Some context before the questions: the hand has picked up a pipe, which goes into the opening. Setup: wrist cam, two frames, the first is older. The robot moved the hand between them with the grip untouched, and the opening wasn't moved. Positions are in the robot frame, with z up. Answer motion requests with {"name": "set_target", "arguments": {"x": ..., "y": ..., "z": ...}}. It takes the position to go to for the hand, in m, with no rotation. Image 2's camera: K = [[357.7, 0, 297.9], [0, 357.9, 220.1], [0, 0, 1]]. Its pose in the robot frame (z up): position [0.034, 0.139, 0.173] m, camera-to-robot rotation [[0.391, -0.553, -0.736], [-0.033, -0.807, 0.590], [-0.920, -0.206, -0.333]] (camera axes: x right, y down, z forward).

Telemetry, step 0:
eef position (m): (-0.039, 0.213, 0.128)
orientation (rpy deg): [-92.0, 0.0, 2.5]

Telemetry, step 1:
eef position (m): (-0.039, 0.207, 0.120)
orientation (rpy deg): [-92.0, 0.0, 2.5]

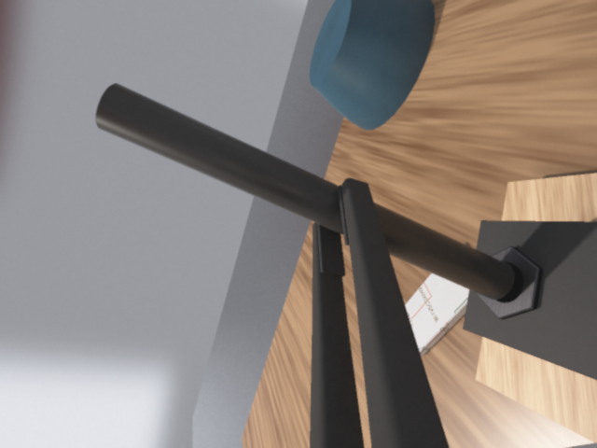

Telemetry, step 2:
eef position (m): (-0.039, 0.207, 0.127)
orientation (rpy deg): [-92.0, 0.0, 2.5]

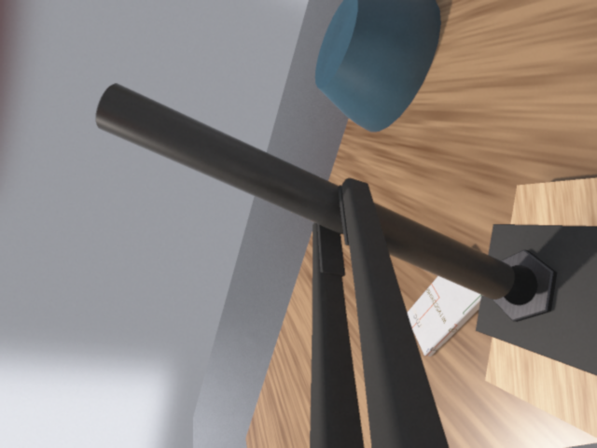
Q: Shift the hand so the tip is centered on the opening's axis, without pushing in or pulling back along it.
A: {"name": "set_target", "arguments": {"x": -0.039, "y": 0.207, "z": 0.127}}
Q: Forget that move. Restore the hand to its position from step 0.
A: {"name": "set_target", "arguments": {"x": -0.039, "y": 0.213, "z": 0.128}}
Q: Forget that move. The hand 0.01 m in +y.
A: {"name": "set_target", "arguments": {"x": -0.039, "y": 0.217, "z": 0.127}}
